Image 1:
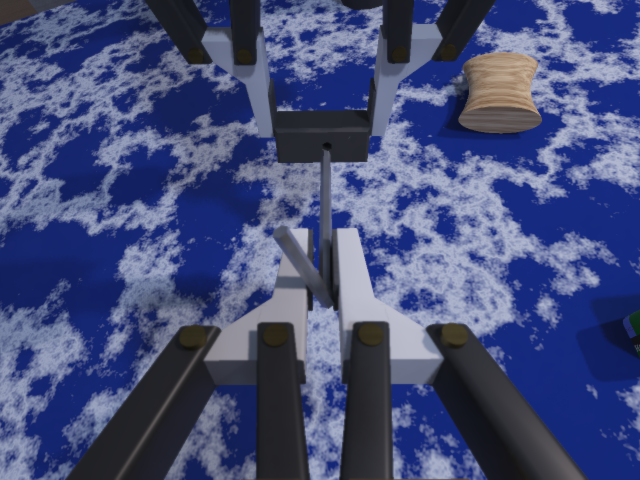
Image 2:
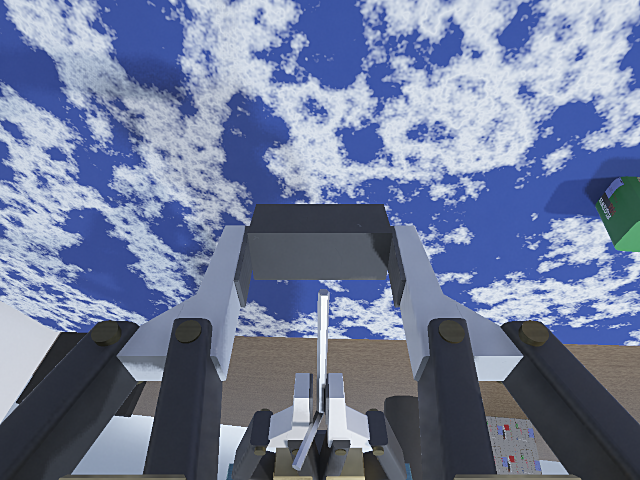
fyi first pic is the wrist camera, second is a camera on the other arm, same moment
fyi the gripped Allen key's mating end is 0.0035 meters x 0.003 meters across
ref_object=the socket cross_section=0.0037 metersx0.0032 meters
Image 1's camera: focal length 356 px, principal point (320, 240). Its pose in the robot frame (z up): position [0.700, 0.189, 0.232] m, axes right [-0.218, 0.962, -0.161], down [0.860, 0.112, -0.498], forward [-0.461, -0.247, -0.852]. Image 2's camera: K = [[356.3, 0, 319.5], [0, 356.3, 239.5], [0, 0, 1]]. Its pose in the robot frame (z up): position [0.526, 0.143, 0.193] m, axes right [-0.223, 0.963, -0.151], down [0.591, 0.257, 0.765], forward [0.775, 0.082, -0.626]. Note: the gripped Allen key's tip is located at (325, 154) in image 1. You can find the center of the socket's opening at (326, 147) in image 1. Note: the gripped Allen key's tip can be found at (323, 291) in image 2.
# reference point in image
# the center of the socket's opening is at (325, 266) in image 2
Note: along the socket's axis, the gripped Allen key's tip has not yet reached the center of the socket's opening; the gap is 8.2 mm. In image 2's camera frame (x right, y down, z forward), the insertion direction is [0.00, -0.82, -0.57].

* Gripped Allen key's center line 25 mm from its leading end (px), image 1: (325, 196)
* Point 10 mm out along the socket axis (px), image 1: (327, 161)
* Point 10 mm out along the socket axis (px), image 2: (325, 292)
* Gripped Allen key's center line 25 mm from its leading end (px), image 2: (322, 347)
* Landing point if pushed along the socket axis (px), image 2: (323, 270)
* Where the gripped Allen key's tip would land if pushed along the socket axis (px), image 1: (325, 142)
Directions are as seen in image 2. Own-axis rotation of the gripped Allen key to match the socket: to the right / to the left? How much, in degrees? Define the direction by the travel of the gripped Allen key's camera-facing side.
Unclear from this view: probably between 1° right and 29° right. I'd look again from closer, or from another side.
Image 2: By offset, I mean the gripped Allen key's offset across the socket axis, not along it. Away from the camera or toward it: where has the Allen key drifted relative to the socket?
Toward it
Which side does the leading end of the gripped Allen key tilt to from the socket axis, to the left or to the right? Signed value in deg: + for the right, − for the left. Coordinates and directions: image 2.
1
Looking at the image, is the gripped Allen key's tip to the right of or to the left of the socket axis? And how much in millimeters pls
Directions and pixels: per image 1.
Left, 0.6 mm
